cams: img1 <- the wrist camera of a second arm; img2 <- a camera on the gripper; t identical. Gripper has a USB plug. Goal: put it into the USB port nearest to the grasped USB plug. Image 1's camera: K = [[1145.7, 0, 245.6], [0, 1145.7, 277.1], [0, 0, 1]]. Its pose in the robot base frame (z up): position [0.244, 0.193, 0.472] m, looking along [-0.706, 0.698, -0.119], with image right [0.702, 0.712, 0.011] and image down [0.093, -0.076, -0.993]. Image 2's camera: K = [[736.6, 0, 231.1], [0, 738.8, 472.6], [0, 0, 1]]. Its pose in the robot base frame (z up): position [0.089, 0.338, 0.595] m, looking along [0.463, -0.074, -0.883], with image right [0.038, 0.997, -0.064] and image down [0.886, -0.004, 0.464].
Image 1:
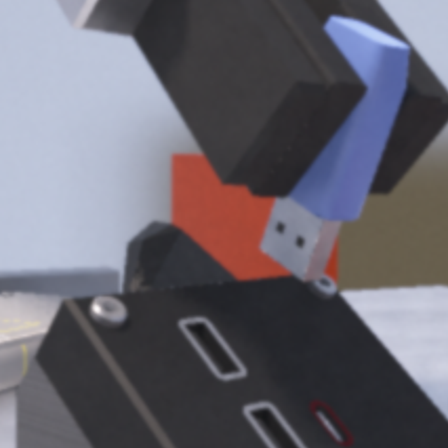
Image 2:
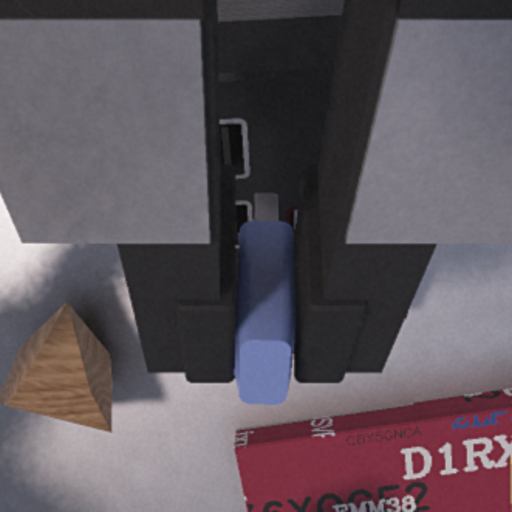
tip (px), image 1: (289, 264)
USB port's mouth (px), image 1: (212, 347)
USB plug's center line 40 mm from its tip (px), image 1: (367, 38)
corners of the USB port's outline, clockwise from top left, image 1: (182, 324), (204, 321), (242, 371), (221, 375)
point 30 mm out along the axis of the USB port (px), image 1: (291, 217)
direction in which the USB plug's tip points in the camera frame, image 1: [-0.29, 0.88, 0.38]
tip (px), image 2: (265, 222)
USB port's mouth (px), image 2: (230, 150)
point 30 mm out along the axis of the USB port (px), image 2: (226, 270)
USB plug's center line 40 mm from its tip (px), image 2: (264, 368)
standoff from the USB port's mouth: 19.0 mm
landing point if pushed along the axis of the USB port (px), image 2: (266, 148)
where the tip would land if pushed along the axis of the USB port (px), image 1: (240, 342)
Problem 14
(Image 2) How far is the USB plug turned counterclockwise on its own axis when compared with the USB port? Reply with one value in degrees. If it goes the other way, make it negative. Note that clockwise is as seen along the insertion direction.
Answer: -4
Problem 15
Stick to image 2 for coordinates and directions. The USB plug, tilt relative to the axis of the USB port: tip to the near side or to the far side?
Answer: far side
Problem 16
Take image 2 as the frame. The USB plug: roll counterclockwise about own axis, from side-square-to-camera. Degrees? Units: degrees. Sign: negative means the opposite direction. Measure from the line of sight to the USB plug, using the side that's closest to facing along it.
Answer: -2
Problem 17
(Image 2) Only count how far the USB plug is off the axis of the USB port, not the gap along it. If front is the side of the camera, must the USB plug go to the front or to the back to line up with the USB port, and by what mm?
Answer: To the back, 0.6 mm.
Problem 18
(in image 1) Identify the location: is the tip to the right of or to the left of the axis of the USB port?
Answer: right
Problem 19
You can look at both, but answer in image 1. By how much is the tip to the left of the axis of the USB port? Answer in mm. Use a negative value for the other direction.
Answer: -3.8
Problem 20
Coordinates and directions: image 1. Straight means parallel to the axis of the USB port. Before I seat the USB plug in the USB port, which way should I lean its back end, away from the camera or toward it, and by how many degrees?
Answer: Toward the camera, by 9 degrees.
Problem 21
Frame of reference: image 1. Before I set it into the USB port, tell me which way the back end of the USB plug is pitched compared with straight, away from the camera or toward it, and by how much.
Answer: Away from the camera by 9°
